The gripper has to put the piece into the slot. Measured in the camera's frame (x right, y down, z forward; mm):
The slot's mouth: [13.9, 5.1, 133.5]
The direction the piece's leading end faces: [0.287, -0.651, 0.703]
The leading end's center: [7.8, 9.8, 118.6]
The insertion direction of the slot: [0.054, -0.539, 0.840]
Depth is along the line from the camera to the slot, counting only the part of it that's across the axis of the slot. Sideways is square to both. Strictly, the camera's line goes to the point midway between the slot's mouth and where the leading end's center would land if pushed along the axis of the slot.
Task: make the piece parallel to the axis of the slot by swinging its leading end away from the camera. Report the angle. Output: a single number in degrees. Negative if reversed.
9
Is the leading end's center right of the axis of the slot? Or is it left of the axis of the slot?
left
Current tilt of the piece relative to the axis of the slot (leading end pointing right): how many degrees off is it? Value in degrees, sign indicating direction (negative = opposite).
14
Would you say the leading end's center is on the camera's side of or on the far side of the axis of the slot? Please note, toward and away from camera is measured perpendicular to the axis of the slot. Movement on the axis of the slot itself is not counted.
camera's side
